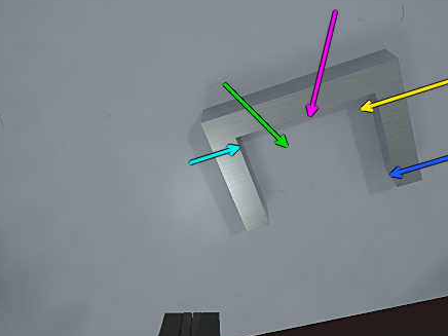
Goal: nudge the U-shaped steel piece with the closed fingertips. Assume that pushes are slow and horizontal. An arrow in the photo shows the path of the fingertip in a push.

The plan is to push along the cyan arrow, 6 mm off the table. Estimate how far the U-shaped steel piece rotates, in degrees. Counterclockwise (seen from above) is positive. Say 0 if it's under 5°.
0
